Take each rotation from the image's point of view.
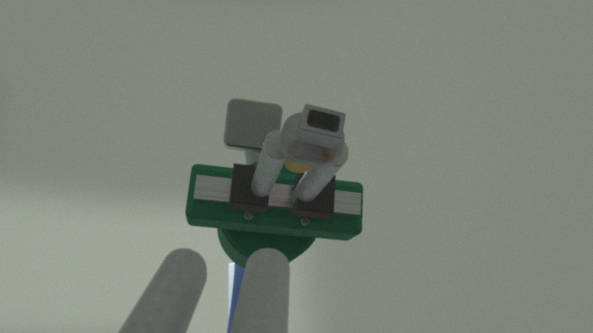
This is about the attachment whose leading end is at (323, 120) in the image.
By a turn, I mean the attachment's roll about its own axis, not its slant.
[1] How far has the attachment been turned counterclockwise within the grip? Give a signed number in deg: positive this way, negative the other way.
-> -6
